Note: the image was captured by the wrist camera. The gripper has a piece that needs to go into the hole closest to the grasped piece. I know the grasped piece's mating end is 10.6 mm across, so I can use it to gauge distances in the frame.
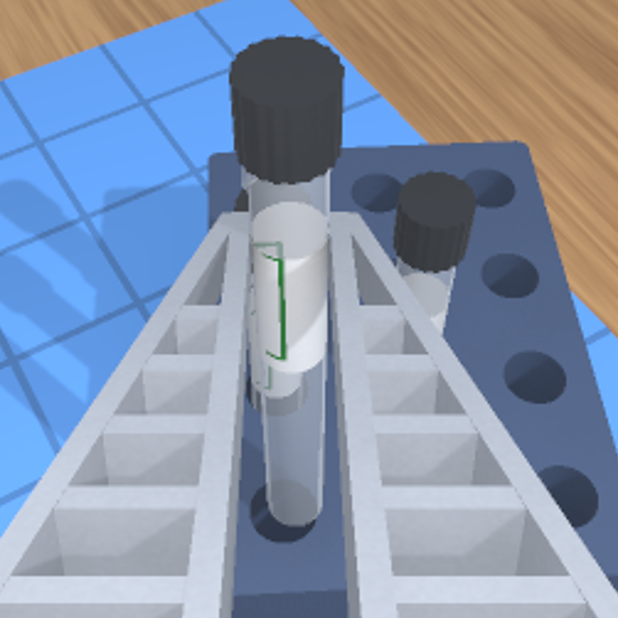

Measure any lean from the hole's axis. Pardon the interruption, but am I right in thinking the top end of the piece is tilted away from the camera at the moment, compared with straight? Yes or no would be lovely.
Yes
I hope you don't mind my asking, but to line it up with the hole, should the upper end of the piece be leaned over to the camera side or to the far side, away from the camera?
Camera side
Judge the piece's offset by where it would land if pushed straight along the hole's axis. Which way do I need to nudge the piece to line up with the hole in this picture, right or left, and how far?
Left, 2 mm
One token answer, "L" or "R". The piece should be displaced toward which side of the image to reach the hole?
L
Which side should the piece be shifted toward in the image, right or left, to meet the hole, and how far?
Left, 2 mm
